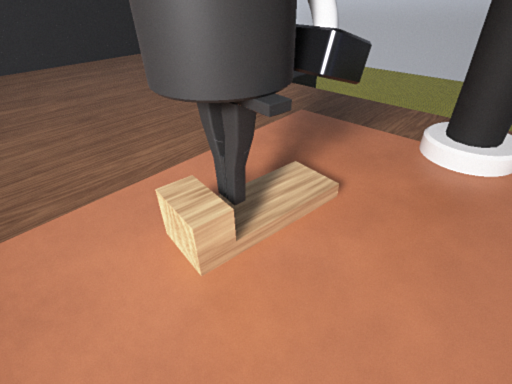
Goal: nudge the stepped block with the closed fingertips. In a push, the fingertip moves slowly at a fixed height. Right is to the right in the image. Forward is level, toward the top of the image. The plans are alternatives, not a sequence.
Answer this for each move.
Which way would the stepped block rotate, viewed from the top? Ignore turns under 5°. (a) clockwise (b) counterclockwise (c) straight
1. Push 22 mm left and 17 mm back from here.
c
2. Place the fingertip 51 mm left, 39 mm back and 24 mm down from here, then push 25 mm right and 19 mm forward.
c
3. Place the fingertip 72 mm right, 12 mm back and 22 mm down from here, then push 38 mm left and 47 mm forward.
b
